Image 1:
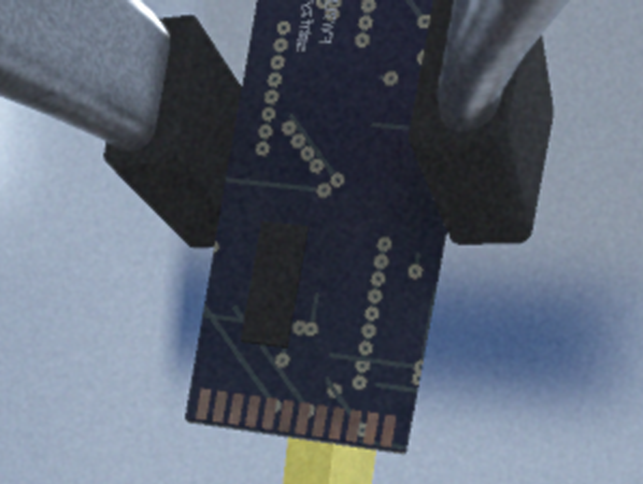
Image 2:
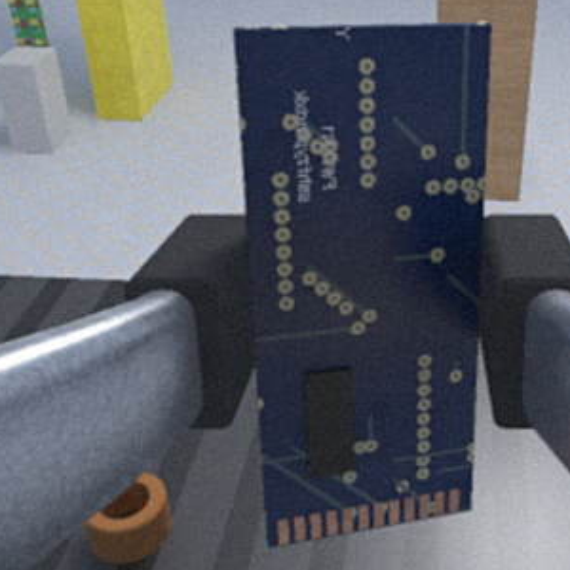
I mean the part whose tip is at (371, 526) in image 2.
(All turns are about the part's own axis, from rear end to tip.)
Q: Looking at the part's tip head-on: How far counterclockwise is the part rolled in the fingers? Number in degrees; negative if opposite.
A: -16

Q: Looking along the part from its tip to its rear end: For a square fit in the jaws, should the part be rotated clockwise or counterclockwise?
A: Counterclockwise

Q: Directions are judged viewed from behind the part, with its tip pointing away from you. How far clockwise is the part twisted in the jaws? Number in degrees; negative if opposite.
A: -16

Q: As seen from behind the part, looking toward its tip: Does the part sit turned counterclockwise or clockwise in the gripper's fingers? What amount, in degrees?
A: Counterclockwise, 16°

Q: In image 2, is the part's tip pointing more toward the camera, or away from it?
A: Away
